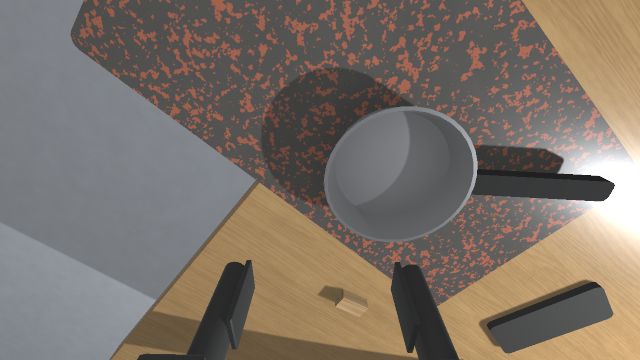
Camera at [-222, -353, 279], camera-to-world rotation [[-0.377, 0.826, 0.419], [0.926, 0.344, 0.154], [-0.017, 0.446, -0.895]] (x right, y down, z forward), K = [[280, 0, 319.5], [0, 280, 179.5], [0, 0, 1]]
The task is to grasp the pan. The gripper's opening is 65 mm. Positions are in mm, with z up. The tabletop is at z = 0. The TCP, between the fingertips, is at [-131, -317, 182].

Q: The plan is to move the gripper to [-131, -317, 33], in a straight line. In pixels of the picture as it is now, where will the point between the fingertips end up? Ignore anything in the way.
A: [324, 156]

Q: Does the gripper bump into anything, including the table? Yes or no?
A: No

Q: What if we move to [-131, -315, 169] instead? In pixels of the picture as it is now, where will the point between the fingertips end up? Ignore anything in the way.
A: [325, 256]

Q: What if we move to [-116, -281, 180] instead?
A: [376, 311]

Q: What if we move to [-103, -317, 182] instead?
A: [301, 312]
